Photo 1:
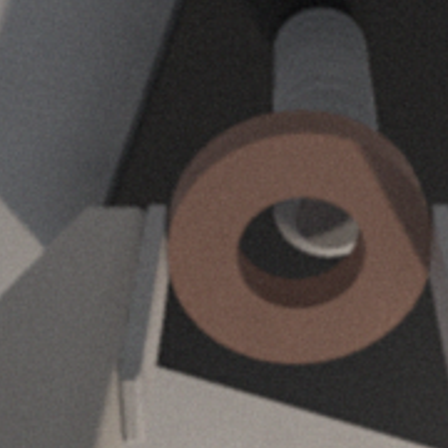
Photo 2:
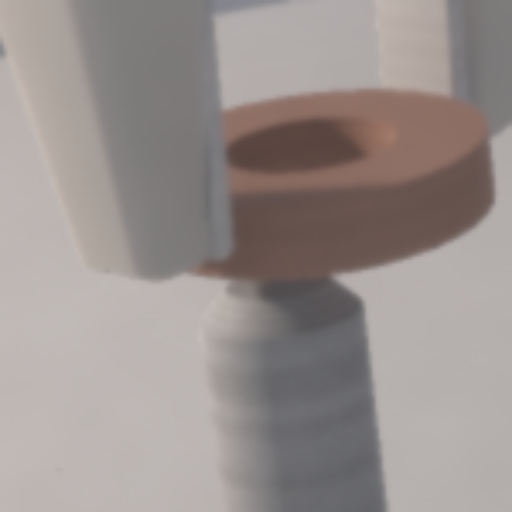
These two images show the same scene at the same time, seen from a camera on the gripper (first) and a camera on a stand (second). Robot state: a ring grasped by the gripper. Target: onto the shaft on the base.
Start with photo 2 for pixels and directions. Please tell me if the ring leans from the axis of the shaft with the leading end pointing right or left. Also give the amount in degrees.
right, 1 degree
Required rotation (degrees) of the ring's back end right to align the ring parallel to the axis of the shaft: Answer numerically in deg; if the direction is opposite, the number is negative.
1
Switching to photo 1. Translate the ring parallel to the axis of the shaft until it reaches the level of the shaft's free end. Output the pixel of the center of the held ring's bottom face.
(296, 206)
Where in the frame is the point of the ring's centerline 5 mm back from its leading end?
(301, 253)
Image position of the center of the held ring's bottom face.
(297, 226)
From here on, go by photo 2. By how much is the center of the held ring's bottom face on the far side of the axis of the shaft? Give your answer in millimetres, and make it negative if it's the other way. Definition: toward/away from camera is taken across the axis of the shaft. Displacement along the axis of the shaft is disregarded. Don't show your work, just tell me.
2
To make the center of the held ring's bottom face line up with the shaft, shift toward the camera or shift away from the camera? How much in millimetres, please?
toward, 2 mm
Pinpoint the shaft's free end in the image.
(277, 283)
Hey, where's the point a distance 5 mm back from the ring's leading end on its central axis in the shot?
(308, 145)
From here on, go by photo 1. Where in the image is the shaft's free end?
(331, 218)
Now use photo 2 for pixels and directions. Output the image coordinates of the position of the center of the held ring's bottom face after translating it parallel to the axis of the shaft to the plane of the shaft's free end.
(324, 270)
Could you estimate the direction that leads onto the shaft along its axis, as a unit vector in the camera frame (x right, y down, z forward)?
[0.11, 0.96, 0.25]
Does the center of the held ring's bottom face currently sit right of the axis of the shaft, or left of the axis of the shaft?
right
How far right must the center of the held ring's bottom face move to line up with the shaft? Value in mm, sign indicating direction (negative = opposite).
-3
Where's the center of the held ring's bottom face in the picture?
(317, 217)
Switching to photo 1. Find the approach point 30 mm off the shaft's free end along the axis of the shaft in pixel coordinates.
(345, 422)
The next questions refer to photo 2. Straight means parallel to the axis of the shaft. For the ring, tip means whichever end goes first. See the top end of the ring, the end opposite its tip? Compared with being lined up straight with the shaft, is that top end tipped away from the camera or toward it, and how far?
Toward the camera, 4 degrees.
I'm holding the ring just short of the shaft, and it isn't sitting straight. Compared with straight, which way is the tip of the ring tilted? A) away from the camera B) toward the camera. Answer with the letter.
A
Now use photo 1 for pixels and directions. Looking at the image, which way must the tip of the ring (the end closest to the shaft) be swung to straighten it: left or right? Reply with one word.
right
